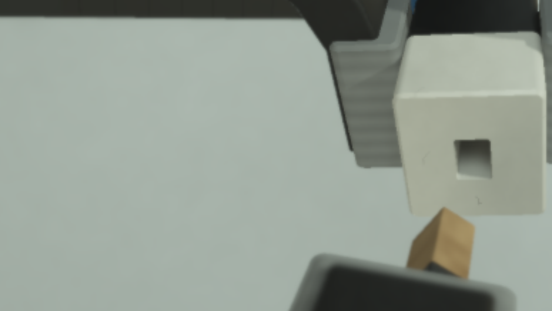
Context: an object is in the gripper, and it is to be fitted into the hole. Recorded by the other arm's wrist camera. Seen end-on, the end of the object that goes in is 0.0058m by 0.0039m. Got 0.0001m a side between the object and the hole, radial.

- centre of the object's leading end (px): (443,232)
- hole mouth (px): (473,160)
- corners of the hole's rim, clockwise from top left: (453,139), (490,139), (492,179), (457,180)
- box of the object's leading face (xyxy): [411, 204, 476, 259]
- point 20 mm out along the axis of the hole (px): (464,303)
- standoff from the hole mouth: 12 mm
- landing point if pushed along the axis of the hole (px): (451,152)
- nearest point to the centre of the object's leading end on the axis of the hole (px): (468,240)
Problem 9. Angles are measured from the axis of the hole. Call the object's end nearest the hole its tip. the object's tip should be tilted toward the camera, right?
yes
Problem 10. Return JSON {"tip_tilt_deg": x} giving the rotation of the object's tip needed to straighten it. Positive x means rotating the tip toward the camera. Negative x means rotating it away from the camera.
{"tip_tilt_deg": 5}
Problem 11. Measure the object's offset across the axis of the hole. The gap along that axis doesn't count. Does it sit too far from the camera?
No.
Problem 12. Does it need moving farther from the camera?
Yes.
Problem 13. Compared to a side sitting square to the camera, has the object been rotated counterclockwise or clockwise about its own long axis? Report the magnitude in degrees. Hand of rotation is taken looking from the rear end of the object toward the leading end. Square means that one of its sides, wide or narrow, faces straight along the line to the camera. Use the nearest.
26° clockwise
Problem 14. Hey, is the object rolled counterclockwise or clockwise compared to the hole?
clockwise
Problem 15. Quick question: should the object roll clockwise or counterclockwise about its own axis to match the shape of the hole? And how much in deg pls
39° counterclockwise
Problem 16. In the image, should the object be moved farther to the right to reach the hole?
Yes
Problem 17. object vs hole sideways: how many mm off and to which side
3 mm, left
